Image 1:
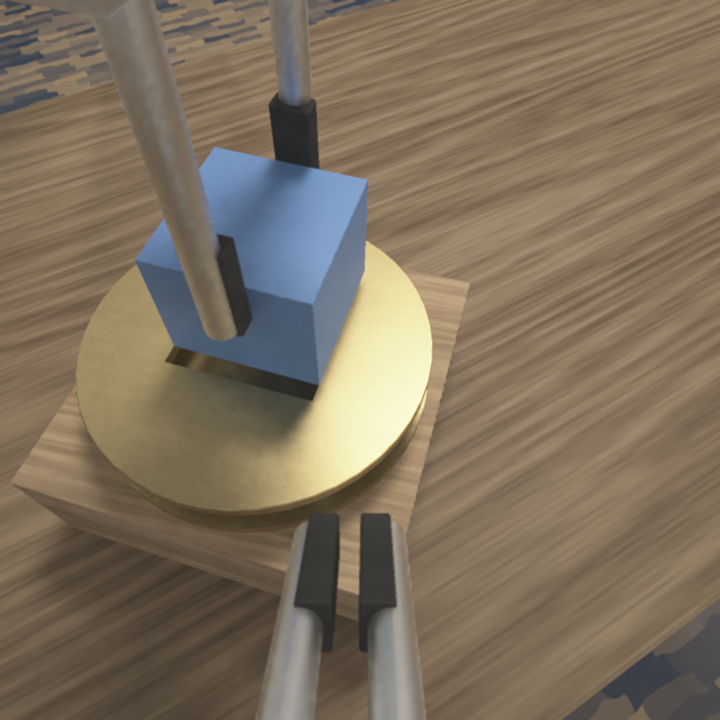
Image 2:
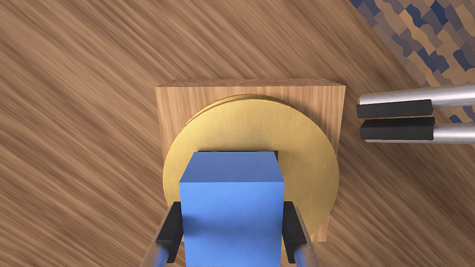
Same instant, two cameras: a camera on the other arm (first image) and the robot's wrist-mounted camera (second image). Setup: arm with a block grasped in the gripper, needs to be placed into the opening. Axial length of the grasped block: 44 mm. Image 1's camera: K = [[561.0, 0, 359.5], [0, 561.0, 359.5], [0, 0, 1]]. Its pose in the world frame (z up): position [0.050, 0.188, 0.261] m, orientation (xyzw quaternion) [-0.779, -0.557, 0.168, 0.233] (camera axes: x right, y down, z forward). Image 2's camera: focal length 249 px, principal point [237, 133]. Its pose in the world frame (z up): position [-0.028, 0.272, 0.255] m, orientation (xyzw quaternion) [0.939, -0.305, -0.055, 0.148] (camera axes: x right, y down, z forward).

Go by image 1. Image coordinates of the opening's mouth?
[267, 319]

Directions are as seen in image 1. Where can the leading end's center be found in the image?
[274, 306]

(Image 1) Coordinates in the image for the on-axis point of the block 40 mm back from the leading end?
[260, 226]

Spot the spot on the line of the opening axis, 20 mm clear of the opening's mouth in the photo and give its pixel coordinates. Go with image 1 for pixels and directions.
[258, 285]

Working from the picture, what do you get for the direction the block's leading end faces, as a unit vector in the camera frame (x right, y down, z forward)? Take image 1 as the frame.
[-0.02, 0.55, 0.84]

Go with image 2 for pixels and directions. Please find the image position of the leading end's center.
[234, 187]

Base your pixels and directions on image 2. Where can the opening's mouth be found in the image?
[238, 186]

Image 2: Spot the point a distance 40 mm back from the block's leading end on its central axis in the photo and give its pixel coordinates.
[232, 222]

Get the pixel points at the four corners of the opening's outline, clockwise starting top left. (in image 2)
[197, 150], [278, 150], [275, 218], [201, 218]

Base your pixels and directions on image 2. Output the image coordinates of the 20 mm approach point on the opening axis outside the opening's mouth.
[238, 201]

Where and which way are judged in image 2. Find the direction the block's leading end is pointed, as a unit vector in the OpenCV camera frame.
[0.01, -0.29, 0.96]

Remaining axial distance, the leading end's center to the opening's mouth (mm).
6 mm

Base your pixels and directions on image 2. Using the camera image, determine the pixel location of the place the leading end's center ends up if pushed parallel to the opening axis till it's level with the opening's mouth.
[234, 183]

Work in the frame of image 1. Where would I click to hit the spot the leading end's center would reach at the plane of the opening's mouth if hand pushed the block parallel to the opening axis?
[276, 316]

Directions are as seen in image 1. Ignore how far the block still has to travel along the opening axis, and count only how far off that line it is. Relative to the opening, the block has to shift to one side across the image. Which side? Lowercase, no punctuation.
left

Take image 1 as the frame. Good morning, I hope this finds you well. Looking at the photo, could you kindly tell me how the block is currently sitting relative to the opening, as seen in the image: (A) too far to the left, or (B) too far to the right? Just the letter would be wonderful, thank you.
B

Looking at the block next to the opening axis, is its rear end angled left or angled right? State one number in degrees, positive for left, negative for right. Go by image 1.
-1
